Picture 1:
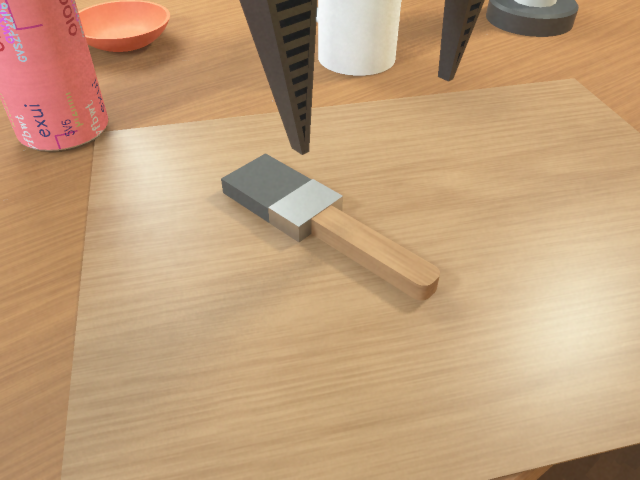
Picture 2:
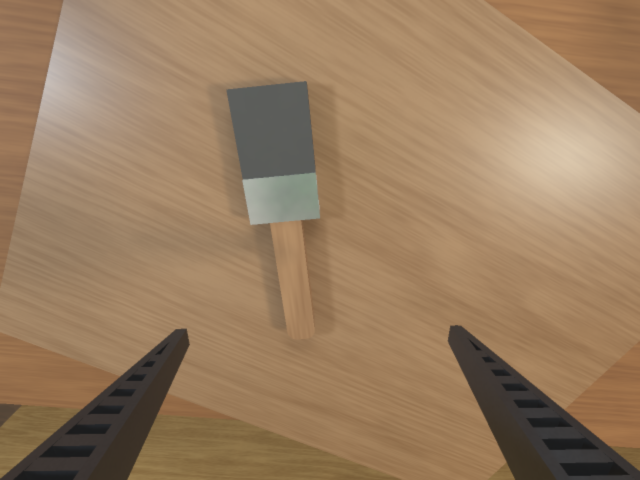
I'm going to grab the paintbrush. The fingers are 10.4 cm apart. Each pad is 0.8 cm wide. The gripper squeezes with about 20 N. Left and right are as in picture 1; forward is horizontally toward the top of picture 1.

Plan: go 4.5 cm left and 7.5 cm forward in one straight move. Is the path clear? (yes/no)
yes
